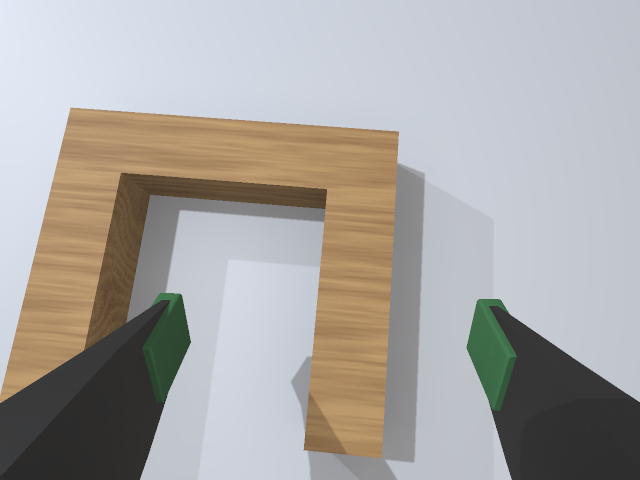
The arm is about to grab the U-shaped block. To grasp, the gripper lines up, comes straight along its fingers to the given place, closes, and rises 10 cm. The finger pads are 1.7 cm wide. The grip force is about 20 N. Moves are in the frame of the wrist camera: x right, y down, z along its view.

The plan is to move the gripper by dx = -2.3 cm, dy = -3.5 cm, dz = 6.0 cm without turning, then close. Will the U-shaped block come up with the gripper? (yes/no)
no

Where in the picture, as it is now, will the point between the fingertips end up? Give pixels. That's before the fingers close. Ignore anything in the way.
[276, 220]

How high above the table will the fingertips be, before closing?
1.6 cm

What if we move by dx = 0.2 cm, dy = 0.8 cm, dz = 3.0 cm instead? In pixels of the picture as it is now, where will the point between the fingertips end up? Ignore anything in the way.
[331, 326]

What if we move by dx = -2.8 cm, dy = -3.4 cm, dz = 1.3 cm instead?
[244, 216]

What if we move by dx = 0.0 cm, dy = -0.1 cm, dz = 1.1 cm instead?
[327, 311]

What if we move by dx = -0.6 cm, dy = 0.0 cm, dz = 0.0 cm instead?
[309, 321]

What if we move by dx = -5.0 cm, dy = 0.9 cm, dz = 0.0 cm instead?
[168, 349]

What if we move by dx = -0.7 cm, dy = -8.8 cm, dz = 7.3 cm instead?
[310, 113]

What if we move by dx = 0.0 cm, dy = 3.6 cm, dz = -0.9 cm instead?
[328, 451]
